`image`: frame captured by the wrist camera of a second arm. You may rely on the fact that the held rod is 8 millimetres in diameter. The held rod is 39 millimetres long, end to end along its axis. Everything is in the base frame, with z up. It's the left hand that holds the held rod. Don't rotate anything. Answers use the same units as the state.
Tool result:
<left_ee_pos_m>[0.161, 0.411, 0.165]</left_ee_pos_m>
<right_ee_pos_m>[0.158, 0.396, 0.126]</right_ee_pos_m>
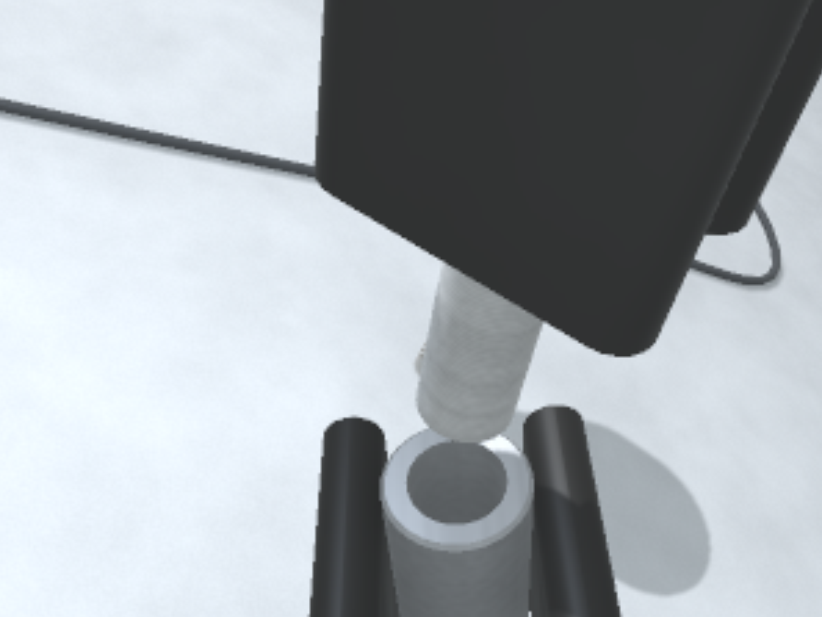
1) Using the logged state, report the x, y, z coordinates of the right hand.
[0.158, 0.396, 0.126]
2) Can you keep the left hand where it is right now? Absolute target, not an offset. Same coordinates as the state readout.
[0.161, 0.411, 0.165]
